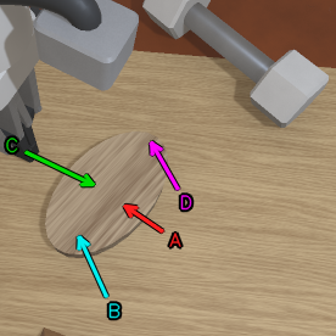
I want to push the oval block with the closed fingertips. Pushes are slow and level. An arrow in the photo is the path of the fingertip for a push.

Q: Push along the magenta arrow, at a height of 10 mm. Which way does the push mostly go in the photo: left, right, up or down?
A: up

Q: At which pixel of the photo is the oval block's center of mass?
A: (108, 192)

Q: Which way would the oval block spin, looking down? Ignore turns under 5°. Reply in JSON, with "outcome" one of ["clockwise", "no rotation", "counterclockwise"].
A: {"outcome": "counterclockwise"}
